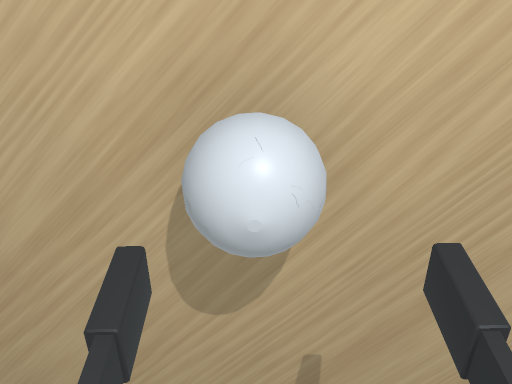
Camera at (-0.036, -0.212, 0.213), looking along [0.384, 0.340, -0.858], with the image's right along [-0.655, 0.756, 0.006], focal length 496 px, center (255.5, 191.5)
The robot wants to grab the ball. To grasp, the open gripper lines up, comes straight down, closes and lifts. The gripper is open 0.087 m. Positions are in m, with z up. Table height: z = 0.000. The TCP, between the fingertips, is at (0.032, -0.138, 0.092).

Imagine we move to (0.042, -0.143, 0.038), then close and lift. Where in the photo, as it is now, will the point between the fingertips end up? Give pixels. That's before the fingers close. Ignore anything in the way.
(254, 190)

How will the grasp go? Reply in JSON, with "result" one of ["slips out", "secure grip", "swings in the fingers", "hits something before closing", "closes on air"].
{"result": "secure grip"}

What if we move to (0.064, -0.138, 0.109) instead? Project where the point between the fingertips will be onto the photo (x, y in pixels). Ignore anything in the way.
(220, 366)

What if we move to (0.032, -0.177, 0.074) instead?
(195, 170)

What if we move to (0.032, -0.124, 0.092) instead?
(318, 290)
